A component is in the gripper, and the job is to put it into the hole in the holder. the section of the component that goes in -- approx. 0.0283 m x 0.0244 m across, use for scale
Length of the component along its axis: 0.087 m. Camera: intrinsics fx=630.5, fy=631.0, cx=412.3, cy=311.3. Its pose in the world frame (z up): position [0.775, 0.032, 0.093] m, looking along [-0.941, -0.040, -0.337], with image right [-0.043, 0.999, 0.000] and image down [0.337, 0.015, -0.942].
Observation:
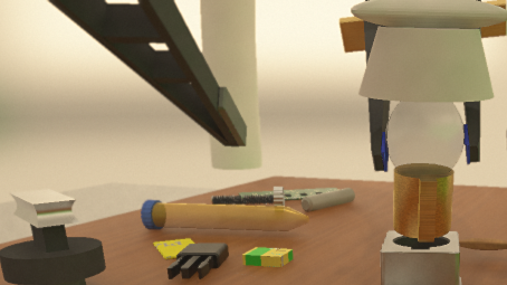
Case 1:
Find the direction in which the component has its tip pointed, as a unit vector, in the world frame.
[-0.13, -0.03, -0.99]
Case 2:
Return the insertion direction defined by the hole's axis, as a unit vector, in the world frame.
[0.00, 0.00, -1.00]
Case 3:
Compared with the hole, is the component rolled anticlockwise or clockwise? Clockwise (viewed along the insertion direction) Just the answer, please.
Anticlockwise
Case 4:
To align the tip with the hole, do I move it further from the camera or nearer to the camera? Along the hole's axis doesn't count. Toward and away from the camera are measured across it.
Further
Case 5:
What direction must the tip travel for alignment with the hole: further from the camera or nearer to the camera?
Further
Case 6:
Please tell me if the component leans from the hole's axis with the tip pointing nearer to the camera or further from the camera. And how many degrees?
Further, 7°
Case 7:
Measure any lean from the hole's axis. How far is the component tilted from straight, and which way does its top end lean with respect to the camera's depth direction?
7 degrees, top end toward the camera
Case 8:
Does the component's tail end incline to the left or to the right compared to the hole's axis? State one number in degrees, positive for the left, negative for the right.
-2
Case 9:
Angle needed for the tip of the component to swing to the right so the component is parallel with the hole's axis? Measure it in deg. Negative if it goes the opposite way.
2
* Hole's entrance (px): [421, 240]
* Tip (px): [421, 228]
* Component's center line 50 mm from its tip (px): [426, 104]
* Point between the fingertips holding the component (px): [426, 158]
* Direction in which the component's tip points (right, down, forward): [-0.03, 0.89, 0.45]
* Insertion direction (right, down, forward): [0.00, 0.94, 0.34]
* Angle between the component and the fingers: 71°
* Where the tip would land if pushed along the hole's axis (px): [421, 250]
